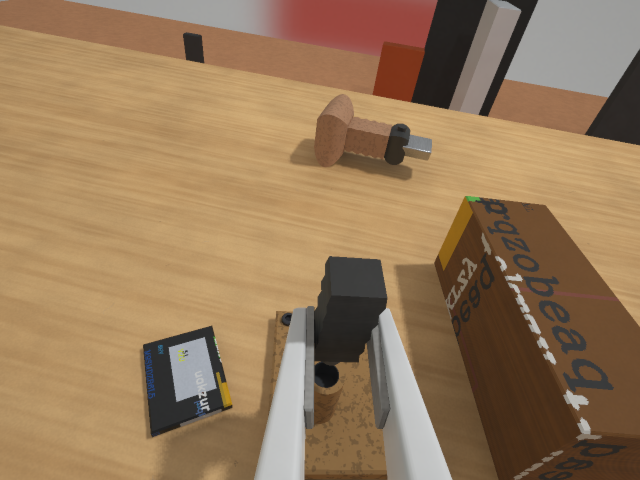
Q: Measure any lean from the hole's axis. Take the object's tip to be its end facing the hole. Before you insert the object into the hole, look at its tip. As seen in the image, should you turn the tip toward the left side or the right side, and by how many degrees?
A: The right side, 2 degrees

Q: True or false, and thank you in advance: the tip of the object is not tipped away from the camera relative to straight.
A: False

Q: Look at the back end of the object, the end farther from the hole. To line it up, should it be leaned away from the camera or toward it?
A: Away
